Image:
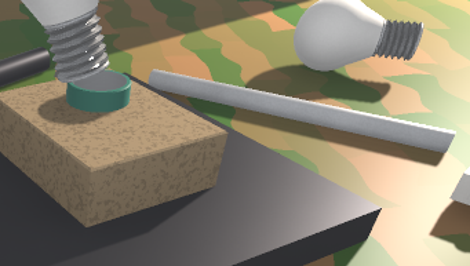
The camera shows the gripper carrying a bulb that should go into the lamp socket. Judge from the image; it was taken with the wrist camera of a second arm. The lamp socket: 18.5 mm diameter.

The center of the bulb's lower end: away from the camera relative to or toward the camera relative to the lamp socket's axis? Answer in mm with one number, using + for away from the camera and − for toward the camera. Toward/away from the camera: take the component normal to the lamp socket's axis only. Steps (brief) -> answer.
Bottom at (83, 72), lamp socket at (99, 80)
Gap along the axis ≈ 7.1 mm
Pushed straight in, it lands at (82, 95)
Its miss has a component of 15.8 px toward the camera
Scale that way ≈ 1.17 px/mm
Offset = 15.8 / 1.17 = 13.5 mm
Answer: -13.5

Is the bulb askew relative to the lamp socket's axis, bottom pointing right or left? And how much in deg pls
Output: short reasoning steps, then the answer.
Bottom at (83, 72)
20 mm back along its center line: (66, 3)
If it were straight, that would be at (88, 1)
The difference has a component of 21.7 px left
At about 3.45 px/mm, that's 21.7 / 3.45 = 6.3 mm
Its upper end leans asin(6.3 / 20) = 18° that way, so its bottom points right
Answer: Right, 18°
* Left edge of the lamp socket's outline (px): (71, 79)
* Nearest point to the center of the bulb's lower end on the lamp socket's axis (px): (100, 58)
